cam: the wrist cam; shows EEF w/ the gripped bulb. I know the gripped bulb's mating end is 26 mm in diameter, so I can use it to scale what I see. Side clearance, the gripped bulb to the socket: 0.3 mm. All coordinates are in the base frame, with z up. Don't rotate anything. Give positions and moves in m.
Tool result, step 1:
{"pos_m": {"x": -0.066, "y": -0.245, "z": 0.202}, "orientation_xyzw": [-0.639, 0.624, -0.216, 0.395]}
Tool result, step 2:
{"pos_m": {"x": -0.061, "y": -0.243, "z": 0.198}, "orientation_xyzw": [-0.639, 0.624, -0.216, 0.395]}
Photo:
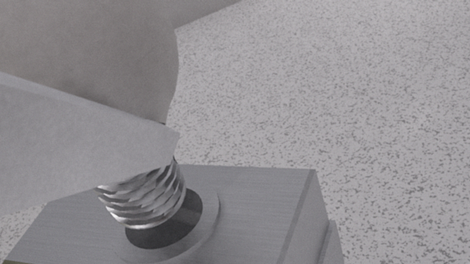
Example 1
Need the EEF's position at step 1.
{"x": -0.066, "y": -0.245, "z": 0.202}
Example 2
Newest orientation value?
[-0.639, 0.624, -0.216, 0.395]
